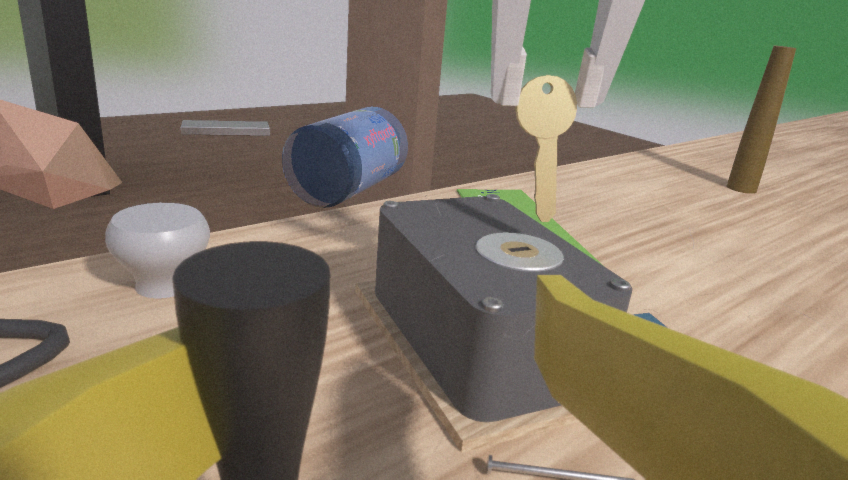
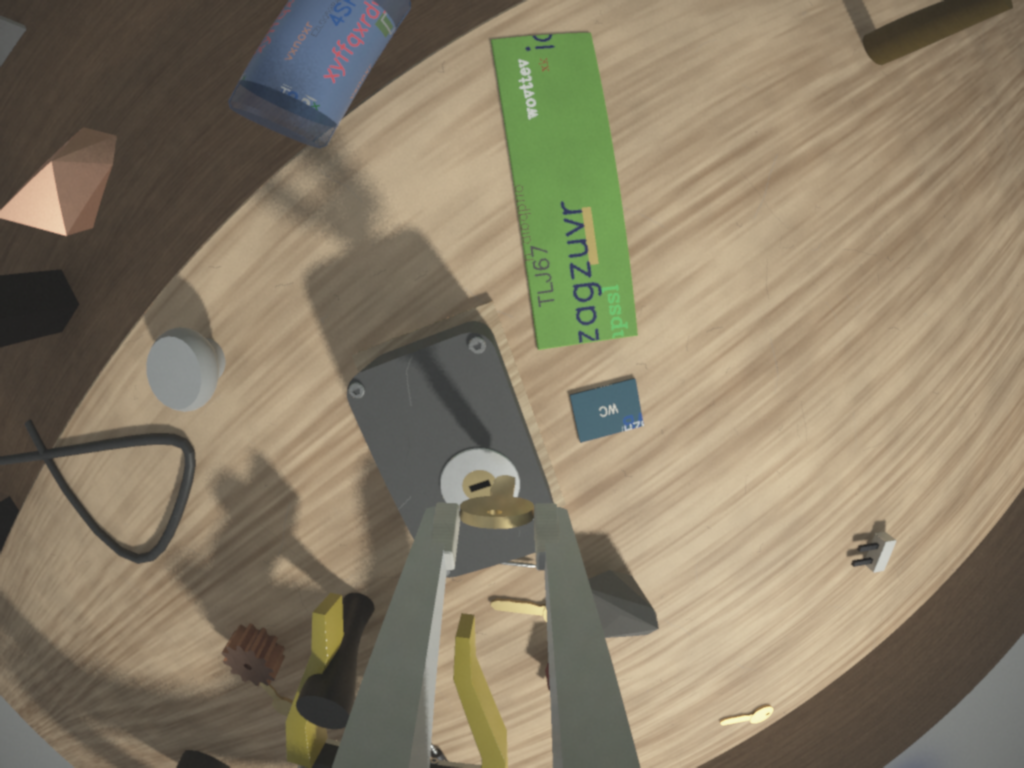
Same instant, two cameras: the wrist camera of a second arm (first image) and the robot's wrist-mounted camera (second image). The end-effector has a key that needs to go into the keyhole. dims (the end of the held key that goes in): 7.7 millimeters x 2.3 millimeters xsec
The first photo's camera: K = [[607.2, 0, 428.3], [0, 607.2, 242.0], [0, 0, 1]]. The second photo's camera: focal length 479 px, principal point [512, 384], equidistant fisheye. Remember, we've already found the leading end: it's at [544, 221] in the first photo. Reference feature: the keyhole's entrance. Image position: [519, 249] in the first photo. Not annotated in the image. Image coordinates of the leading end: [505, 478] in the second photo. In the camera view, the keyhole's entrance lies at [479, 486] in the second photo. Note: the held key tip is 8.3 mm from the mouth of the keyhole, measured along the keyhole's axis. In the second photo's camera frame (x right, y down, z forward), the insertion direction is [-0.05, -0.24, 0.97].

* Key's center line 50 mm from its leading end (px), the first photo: [546, 77]
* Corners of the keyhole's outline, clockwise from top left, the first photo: [507, 248], [527, 246], [531, 249], [511, 252]
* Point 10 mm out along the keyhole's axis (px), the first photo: [523, 223]
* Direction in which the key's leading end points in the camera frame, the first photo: [0.03, 0.98, 0.22]
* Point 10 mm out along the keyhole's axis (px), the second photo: [479, 497]
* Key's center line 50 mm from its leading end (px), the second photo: [493, 522]
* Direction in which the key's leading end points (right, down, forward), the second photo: [0.05, -0.04, 1.00]
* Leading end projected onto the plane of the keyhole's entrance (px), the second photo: [504, 469]
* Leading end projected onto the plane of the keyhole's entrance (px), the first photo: [540, 242]
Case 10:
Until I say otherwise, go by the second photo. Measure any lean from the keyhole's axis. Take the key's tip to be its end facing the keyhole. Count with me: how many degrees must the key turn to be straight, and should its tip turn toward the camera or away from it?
12 degrees, toward the camera.
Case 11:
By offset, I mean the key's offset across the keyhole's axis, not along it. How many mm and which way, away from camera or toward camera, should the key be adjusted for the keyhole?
7 mm away from the camera.
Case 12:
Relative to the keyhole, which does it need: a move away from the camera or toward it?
away
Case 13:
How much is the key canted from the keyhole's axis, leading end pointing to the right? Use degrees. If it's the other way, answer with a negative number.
+5
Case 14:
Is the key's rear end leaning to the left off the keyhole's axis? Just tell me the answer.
Yes
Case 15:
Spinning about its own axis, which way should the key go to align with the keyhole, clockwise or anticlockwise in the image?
It should go anticlockwise.
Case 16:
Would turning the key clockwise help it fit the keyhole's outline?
No.
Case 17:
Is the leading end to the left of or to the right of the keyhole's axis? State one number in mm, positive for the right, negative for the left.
+10
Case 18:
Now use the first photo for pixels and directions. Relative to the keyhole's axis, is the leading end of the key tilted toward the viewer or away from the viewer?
Toward
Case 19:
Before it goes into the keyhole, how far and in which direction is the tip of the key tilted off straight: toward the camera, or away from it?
10° toward the camera
